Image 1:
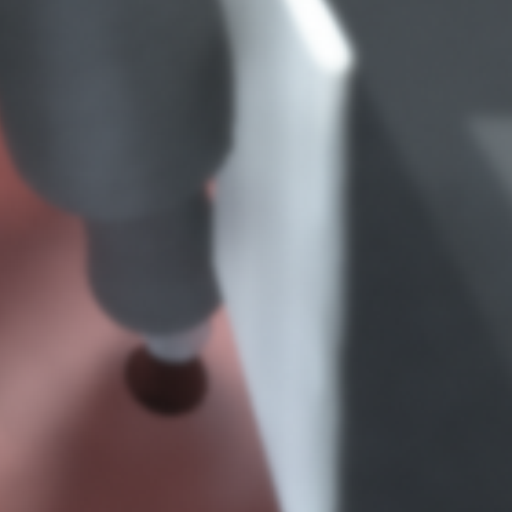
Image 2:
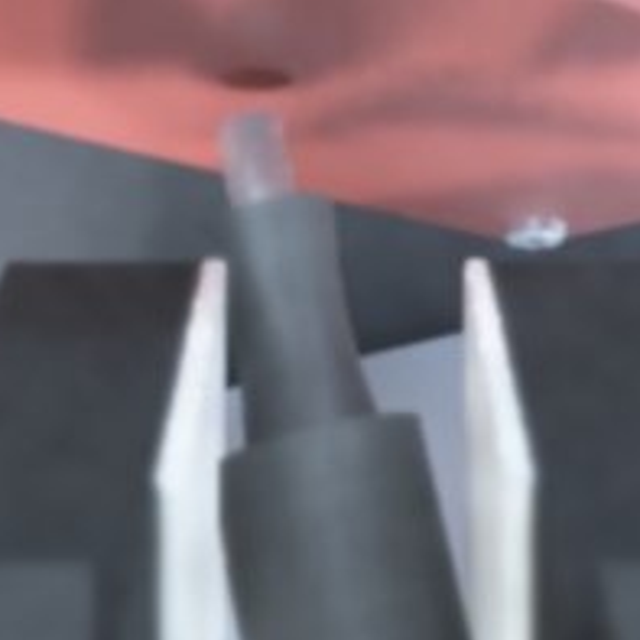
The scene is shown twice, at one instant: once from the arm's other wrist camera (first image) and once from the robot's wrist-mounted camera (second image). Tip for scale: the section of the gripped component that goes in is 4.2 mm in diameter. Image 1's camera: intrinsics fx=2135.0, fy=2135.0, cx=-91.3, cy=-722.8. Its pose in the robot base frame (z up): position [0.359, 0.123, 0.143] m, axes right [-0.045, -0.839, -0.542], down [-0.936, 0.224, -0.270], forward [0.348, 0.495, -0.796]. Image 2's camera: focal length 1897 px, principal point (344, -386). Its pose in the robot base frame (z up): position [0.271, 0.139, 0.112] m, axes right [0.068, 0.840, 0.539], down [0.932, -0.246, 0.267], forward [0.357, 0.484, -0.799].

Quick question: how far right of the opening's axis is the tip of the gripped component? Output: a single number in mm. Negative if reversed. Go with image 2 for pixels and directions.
0

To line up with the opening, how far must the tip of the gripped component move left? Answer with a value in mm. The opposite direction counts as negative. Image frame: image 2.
0

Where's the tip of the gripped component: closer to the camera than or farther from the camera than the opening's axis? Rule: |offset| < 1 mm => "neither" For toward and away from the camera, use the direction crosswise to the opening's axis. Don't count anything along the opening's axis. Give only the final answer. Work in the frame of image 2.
farther

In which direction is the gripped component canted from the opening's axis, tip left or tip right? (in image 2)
left

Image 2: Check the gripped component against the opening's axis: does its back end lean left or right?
right
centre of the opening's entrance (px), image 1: (166, 376)
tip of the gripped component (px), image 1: (177, 327)
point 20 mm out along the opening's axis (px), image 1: (195, 153)
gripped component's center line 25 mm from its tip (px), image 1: (103, 43)
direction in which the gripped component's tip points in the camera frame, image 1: [0.21, 0.83, 0.51]
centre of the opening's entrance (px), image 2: (256, 80)
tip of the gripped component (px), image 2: (247, 121)
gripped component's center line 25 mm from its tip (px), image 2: (335, 544)
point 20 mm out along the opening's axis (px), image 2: (248, 416)
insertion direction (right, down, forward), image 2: [0.00, -0.86, 0.51]
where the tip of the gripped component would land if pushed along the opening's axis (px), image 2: (248, 87)
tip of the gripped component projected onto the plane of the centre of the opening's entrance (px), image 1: (174, 350)

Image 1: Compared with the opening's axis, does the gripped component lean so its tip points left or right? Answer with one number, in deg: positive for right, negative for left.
13

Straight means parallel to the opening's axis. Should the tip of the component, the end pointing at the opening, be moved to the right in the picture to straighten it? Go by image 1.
No
